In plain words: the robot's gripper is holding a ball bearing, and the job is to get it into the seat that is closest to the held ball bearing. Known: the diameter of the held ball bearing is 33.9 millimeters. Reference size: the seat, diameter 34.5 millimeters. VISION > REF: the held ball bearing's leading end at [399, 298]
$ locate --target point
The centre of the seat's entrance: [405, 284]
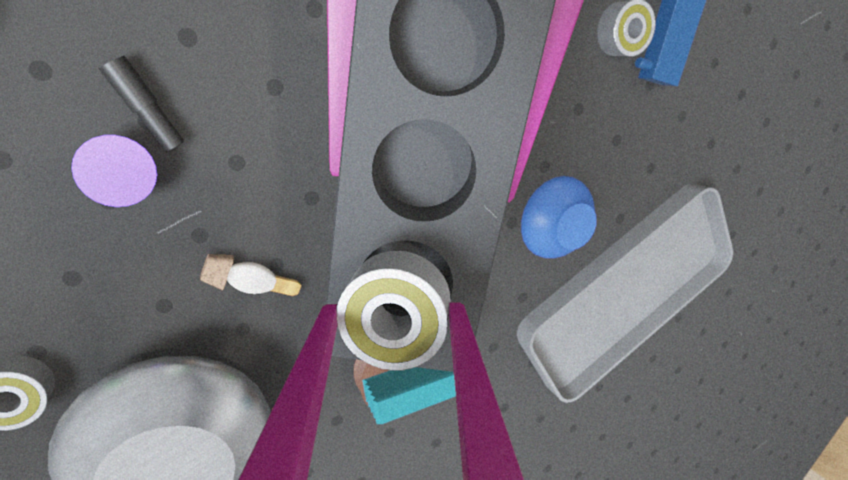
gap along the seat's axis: 15 mm
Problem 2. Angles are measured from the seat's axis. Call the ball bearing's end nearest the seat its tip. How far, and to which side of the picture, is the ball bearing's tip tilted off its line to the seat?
7° to the right
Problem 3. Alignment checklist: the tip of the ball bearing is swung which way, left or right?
right
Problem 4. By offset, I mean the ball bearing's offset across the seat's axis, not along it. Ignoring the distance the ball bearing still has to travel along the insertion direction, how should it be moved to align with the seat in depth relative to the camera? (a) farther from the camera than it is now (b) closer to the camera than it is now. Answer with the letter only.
a
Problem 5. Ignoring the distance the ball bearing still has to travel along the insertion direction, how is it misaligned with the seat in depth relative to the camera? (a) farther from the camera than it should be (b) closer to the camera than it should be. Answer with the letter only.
b
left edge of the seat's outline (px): [357, 282]
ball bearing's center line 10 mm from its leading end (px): [394, 312]
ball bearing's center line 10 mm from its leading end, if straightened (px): [398, 314]
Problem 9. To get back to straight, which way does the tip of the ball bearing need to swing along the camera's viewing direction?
Toward the camera
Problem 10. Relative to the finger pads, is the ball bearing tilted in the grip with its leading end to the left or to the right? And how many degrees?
7° right
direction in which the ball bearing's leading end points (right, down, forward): [0.10, -0.31, 0.94]
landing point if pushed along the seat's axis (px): [400, 278]
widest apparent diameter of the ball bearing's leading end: 102 px
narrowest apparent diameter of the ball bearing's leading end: 91 px
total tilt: 8°
